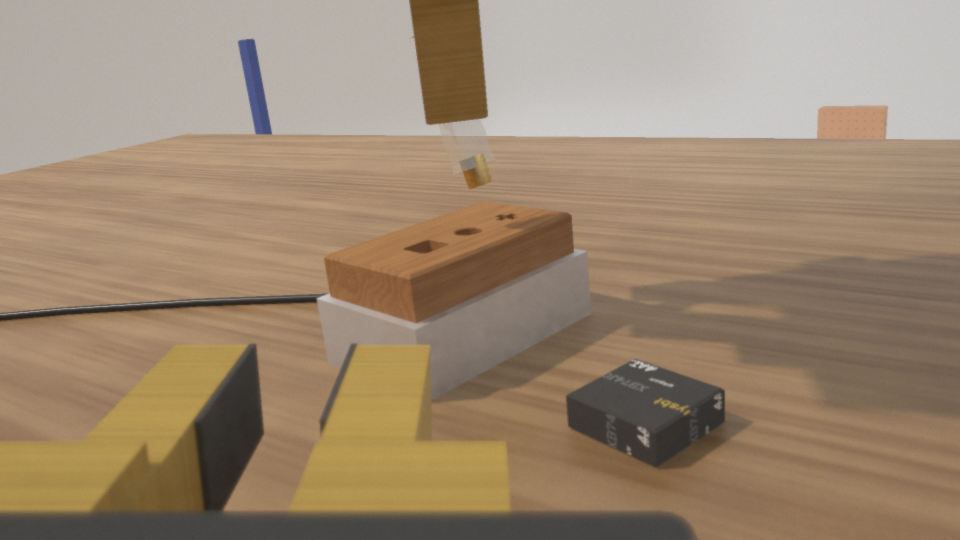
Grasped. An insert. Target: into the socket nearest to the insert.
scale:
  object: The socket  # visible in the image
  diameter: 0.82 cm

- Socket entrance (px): [468, 231]
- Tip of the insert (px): [480, 185]
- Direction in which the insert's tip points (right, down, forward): [0.32, 0.94, 0.14]
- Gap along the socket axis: 13 mm
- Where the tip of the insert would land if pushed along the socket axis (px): [485, 228]

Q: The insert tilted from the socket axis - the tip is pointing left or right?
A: Right

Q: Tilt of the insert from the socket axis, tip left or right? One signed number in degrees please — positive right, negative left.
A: 13

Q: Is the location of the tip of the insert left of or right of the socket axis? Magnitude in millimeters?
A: 5 mm right

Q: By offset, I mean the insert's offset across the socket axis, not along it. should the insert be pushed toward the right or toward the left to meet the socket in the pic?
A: toward the left

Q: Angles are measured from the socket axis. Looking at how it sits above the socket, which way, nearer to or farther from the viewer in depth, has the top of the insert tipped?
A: Away from the viewer
